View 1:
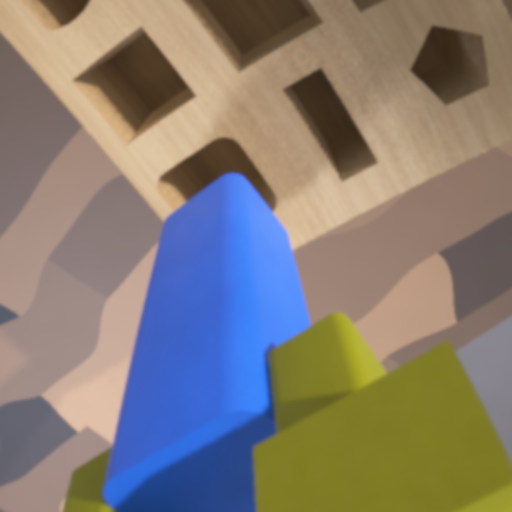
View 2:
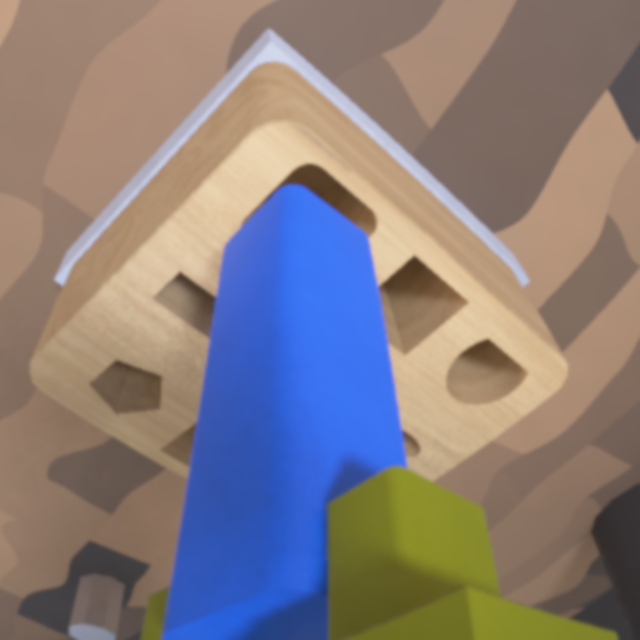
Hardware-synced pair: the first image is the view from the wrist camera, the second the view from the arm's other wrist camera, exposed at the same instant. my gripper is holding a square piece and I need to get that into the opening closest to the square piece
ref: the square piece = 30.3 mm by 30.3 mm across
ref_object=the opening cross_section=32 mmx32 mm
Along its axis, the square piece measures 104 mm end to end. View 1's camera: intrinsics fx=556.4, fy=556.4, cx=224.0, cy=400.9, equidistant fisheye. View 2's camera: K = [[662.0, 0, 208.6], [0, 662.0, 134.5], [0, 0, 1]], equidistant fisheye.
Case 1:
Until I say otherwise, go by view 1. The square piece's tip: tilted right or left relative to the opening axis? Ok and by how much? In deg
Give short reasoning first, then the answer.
Tip at (226, 232)
50 mm back along its center line: (227, 317)
If it were straight, that would be at (214, 325)
The difference has a component of 11.2 px right
At about 4.36 px/mm, that's 11.2 / 4.36 = 2.6 mm
Its rear end leans asin(2.6 / 50) = 3° that way, so its tip points left
Final answer: Left, 3 deg
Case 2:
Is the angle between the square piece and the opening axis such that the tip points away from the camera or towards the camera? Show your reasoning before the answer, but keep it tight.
If it were straight, the square piece would be seen about 26° from end-on
It's seen about 23° from end-on
Its rear end leans 26 - 23 = 3° towards the camera, so its tip points away from the camera
Final answer: Away
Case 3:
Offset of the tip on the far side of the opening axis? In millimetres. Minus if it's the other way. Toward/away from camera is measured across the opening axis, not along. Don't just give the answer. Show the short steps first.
View 1: tip at (226, 232), opening at (217, 193)
View 2: tip at (296, 249), opening at (309, 226)
Let g be the gap along the axis, d the offset away from view 1's camera, and s the offset to the right in view 1
s ≈ 4.8 mm
In view 1 it looks 11.3 mm out along the axis: 0.37 g + 0.93 d - 0.03 s = 11.3
In view 2 it looks 5.2 mm out along the axis: 0.49 g - 0.87 d - 0.08 s = 5.2
Solving: g = 19.5 mm, d = 4.6 mm
Final answer: 4.6
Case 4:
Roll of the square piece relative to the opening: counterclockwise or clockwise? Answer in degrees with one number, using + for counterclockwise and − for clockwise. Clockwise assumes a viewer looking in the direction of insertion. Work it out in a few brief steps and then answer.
Across its tip, its midline runs from (187, 259) to (266, 204)
Matched to the opening, that would run from (186, 258) to (268, 206)
So it's rolled about 3° counterclockwise
Final answer: 3
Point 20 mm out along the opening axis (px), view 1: (212, 217)
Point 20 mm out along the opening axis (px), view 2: (315, 263)
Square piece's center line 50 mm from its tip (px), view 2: (297, 388)
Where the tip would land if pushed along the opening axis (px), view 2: (292, 214)
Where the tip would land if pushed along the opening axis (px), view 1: (229, 208)
